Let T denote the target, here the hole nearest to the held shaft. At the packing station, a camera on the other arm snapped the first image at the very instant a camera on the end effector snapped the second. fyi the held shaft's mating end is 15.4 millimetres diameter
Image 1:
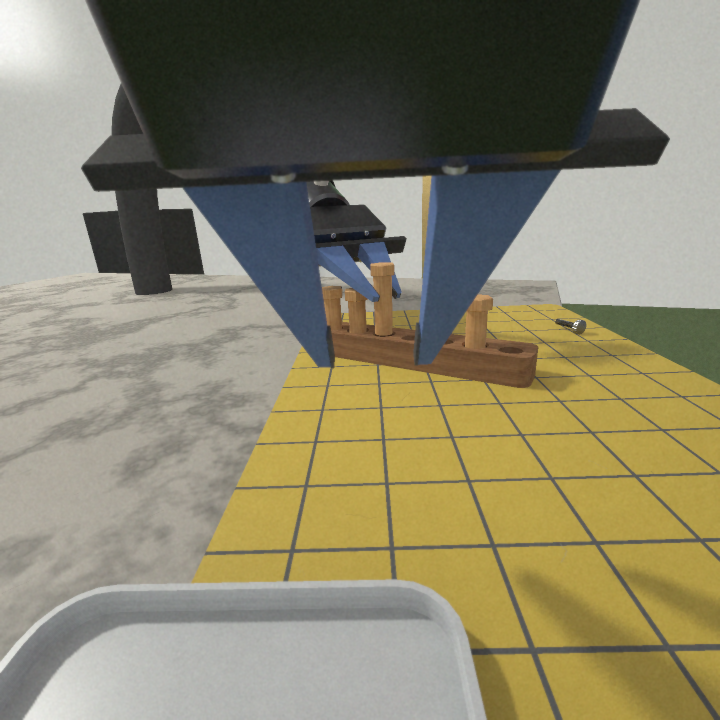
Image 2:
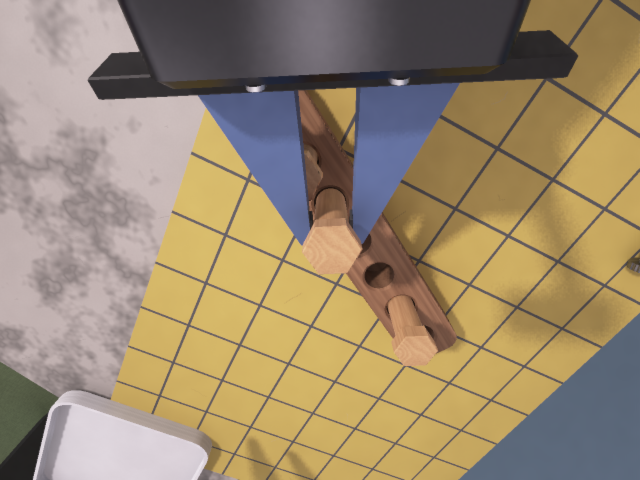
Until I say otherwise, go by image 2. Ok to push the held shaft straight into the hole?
Yes. It's lined up and straight, so guide it straight in.
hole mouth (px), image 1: [384, 333]
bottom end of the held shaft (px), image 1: [383, 332]
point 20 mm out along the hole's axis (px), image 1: [383, 310]
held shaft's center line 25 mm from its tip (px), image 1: [383, 304]
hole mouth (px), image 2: [330, 203]
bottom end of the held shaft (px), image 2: [330, 202]
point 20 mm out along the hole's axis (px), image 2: [330, 216]
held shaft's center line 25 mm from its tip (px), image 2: [331, 219]
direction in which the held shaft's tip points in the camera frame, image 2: [0.02, -0.40, 0.91]
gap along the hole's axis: 0 mm
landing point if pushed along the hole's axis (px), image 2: [330, 202]
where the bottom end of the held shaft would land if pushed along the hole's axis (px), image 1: [383, 333]

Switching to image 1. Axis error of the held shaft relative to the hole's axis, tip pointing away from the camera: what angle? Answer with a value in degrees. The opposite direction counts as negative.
0

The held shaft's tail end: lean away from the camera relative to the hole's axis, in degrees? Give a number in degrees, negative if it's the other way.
0
